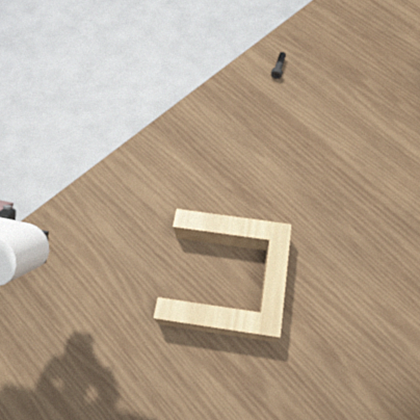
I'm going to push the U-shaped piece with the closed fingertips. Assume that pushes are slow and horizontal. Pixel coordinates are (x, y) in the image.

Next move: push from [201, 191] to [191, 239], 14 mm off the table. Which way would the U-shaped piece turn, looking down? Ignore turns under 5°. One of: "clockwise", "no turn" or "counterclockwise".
counterclockwise
